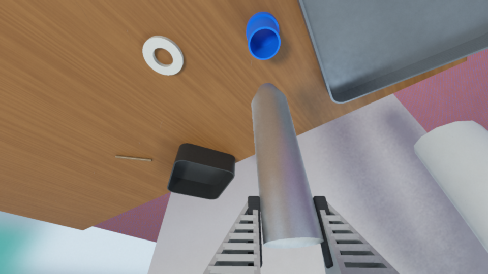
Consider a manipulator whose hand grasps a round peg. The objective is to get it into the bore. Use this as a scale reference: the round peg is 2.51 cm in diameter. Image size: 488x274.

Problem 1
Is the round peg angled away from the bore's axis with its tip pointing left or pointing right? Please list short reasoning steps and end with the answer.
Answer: Tip at x=266, y=90
50 mm back along its center line: x=275, y=143
If it were straight, that would be at x=272, y=139
The difference has a component of 2.8 px right
At about 1.74 px/mm, that's 2.8 / 1.74 = 1.6 mm
Its tail end leans asin(1.6 / 50) = 2° that way, so its tip points left
Answer: Left
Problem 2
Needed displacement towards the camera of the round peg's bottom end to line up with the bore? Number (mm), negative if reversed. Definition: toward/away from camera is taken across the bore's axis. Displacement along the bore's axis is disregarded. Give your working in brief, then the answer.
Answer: Tip at x=266, y=90, bore at x=264, y=44
Gap along the axis ≈ 66.3 mm
Pushed straight in, it lands at x=262, y=52
Its miss has a component of 7.1 px farther from the camera
Scale that way ≈ 1.03 px/mm
Offset = 7.1 / 1.03 = 6.9 mm
Answer: 6.9
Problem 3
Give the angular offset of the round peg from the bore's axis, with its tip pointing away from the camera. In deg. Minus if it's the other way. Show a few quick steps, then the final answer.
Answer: Tip at x=266, y=90
50 mm back along its center line: x=275, y=143
If it were straight, that would be at x=272, y=139
The difference has a component of 4.6 px farther from the camera
At about 1.11 px/mm, that's 4.6 / 1.11 = 4.1 mm
Its tail end leans asin(4.1 / 50) = 5° that way, so its tip points closer to the camera
Answer: -5
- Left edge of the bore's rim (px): x=250, y=47
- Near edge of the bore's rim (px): x=262, y=29
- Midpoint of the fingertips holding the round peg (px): x=285, y=198
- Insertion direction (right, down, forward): [0.01, -0.74, 0.68]
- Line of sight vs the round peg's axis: 39°
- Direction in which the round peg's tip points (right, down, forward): [-0.03, -0.79, 0.62]
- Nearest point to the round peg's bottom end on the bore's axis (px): x=269, y=81
